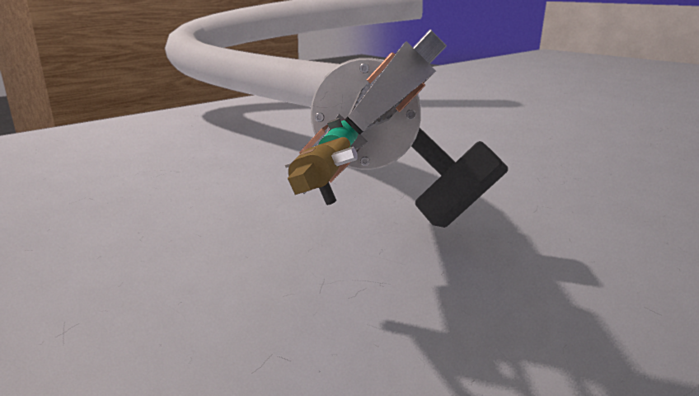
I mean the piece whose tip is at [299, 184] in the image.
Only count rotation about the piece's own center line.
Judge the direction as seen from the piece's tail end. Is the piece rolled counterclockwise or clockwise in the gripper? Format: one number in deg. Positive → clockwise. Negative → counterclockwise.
-26

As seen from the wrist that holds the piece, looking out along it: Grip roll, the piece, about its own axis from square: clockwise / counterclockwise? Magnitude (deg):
26° counterclockwise

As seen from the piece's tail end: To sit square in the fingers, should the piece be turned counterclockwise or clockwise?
clockwise
